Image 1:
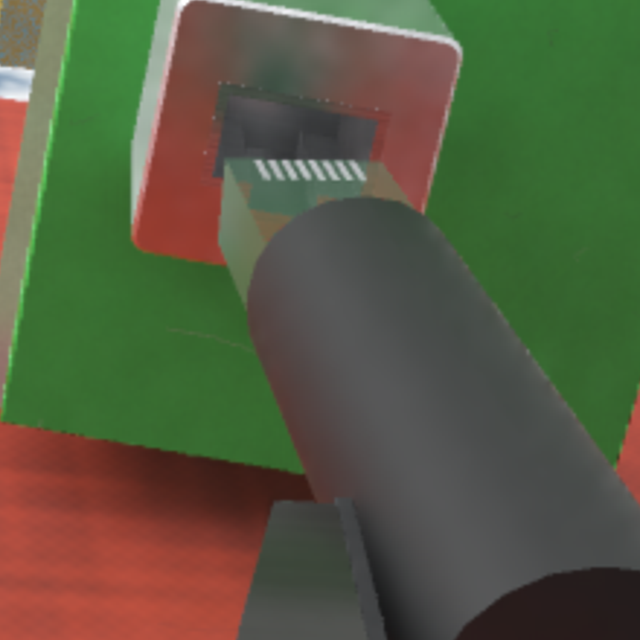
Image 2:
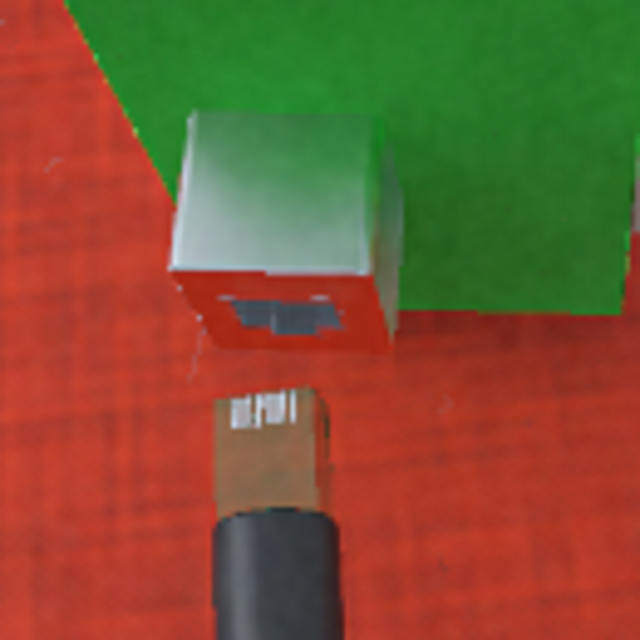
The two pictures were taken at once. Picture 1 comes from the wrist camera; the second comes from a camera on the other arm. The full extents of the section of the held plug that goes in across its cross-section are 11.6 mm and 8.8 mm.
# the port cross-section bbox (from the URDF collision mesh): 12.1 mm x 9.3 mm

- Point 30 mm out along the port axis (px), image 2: x=261, y=558
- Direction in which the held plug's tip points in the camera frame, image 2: [-0.10, -0.95, 0.30]
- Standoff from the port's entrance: 11.2 mm
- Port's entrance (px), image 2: x=287, y=314
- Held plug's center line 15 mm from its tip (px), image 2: x=276, y=525

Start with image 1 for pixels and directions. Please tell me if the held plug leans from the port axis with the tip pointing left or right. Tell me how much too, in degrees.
7° left

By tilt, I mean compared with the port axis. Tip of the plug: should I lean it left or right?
Right.
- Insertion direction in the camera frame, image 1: [0.03, -0.26, 0.96]
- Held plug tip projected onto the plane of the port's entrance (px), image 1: x=284, y=147
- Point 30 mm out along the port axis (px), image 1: x=340, y=316

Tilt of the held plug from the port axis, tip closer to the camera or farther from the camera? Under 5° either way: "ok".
ok

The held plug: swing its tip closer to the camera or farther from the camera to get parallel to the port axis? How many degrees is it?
4° farther
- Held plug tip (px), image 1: x=298, y=200
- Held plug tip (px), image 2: x=271, y=401

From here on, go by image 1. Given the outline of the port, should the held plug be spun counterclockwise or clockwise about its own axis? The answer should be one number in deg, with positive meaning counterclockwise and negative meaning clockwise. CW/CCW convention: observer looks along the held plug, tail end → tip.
-7

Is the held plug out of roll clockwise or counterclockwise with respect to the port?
Counterclockwise
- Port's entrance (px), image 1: x=294, y=148
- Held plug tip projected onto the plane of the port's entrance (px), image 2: x=280, y=314

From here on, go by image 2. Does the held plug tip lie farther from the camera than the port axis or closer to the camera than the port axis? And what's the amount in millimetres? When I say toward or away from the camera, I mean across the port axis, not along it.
0.2 mm farther
